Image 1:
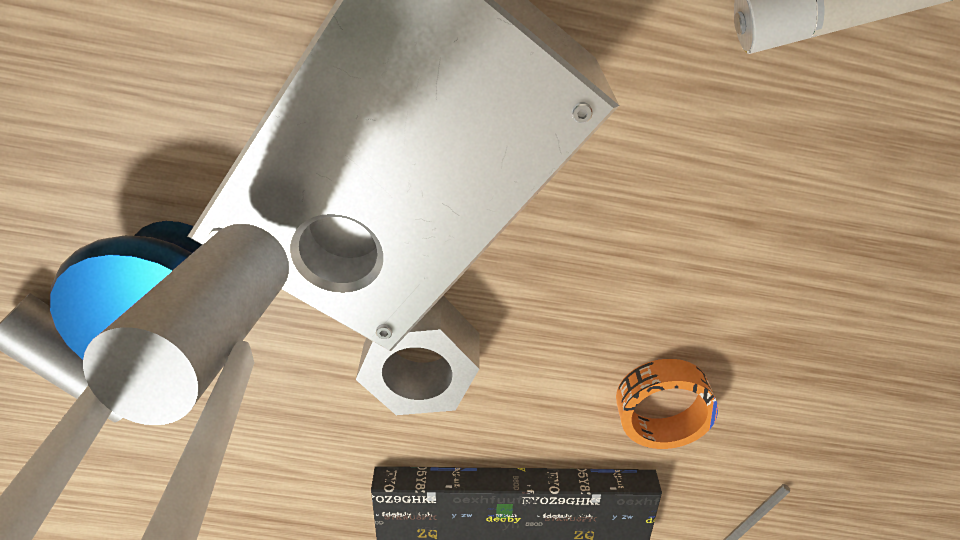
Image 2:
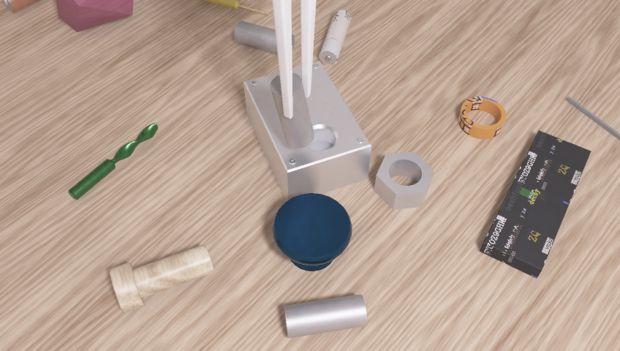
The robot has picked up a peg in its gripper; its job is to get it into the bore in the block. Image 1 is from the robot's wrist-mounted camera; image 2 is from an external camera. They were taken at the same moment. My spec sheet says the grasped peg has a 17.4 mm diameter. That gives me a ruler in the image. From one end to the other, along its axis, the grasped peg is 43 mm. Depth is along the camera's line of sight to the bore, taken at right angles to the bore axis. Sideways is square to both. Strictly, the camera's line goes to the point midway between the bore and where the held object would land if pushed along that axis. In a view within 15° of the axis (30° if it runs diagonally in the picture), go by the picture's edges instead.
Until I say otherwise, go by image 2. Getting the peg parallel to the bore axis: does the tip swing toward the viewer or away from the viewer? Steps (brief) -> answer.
Tip at [300, 137]
20 mm back along its center line: [293, 113]
If it were straight, that would be at [299, 113]
The difference has a component of 0.7 px away from the viewer
At about 1.3 px/mm, that's 0.7 / 1.3 = 0.5 mm
Its rear end leans asin(0.5 / 20) = 1° that way, so its tip points toward the viewer
=> away
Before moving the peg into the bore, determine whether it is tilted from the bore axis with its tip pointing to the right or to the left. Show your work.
Tip at [300, 137]
20 mm back along its center line: [293, 113]
If it were straight, that would be at [299, 113]
The difference has a component of 5.9 px to the left
At about 1.76 px/mm, that's 5.9 / 1.76 = 3.4 mm
Its rear end leans asin(3.4 / 20) = 10° that way, so its tip points to the right
=> right
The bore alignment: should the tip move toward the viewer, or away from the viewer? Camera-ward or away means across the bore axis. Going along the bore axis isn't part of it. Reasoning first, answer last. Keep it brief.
Image 2: tip at [300, 137], bore at [321, 137]
Image 1: tip at [248, 262], bore at [336, 254]
Let g be the gap along the axis, d the offset away from image 2's camera, and s the offset to the right in image 2
s ≈ -12.9 mm
In image 2 it looks -0.2 mm out along the axis: 0.65 g + 0.76 d + 0.02 s = -0.2
In image 1 it looks 7.2 mm out along the axis: 0.56 g - 0.64 d + 0.52 s = 7.2
Solving: g = 12.6 mm, d = -10.7 mm
=> away
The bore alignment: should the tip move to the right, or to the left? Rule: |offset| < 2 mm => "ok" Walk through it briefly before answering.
Tip at [300, 137], bore at [321, 137]
Gap along the axis ≈ 12.5 mm
Pushed straight in, it lands at [300, 150]
Its miss has a component of 21.0 px to the left
Scale that way ≈ 1.63 px/mm
Offset = 21.0 / 1.63 = 12.9 mm
=> right
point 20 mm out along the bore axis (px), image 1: [319, 307]
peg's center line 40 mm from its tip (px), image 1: [151, 366]
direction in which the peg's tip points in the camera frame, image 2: [0.16, 0.62, 0.77]
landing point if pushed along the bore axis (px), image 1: [264, 232]
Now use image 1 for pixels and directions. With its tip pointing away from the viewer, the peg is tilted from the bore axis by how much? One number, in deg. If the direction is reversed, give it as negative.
+7
